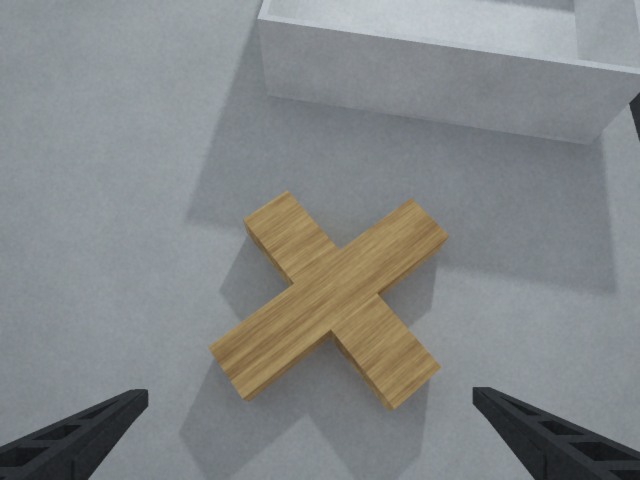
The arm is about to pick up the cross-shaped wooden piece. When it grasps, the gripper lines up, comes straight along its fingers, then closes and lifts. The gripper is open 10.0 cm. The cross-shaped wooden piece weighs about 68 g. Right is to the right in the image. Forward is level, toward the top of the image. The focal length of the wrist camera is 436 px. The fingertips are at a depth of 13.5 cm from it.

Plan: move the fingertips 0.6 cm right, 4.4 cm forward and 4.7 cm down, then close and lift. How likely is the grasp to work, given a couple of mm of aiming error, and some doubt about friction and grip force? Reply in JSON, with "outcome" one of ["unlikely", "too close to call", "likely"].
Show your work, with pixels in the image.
Open fingertips: (214, 300) and (436, 300)
Their height above the table: 2.9 cm
Way in: clear.
Between the pads: nothing. They close 1.0 cm short of it.
Answer: {"outcome": "unlikely"}

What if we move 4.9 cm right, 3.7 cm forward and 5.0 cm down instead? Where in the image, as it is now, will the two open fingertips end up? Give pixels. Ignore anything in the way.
(309, 319) and (531, 318)

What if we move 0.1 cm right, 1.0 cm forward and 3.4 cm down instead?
(186, 376) and (442, 375)
